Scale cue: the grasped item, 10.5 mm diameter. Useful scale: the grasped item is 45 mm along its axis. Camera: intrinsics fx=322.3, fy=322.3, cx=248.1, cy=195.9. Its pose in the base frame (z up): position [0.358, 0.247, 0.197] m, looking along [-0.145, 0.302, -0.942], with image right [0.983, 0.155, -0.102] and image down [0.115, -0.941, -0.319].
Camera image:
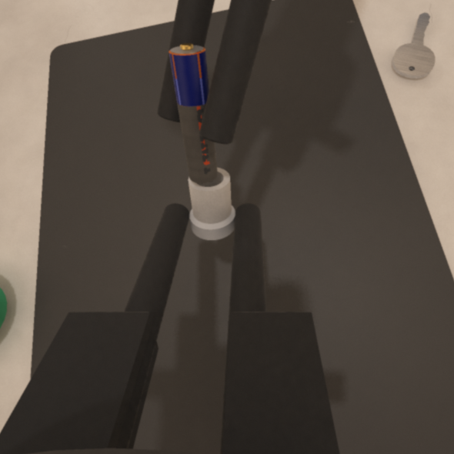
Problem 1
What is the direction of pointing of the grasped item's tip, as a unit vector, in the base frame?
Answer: [0.03, -0.56, -0.83]
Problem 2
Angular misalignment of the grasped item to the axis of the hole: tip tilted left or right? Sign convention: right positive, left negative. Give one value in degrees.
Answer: +1
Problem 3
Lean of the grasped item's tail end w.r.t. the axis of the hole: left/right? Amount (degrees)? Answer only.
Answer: Left, 1 degree
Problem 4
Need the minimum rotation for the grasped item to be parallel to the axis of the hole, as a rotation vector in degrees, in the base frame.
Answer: [1, 1, -1]
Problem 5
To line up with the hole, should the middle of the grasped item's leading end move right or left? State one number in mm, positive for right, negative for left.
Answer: +2
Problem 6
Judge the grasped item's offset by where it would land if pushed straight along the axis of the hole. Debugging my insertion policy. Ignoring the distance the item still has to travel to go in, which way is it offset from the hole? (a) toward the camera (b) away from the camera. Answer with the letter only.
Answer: a
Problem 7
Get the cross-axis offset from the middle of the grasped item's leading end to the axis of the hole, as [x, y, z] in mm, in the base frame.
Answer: [1.3, 1.9, -1.3]
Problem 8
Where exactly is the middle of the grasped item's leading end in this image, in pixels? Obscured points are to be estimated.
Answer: x=203, y=176
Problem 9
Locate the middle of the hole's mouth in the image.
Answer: x=209, y=178
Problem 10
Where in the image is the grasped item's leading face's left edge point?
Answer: x=189, y=177
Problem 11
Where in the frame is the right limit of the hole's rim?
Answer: x=223, y=177
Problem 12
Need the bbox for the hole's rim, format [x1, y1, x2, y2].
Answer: [194, 170, 223, 186]
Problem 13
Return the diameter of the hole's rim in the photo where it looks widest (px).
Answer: 29 px
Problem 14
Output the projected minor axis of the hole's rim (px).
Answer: 17 px
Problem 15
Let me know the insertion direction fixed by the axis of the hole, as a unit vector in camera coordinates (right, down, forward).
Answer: [0.00, 0.78, 0.62]
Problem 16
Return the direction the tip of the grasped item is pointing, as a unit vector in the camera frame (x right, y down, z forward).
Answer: [0.02, 0.80, 0.60]
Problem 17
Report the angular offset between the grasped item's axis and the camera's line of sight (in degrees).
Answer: 57 degrees
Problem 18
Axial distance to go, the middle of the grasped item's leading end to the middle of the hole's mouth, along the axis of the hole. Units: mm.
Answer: 2 mm
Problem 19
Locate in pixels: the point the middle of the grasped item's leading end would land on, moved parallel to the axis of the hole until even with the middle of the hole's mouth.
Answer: x=204, y=181
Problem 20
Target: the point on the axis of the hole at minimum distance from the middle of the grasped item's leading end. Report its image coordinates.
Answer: x=208, y=173
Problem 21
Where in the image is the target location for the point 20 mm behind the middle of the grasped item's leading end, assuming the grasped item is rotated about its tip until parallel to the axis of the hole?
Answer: x=198, y=126
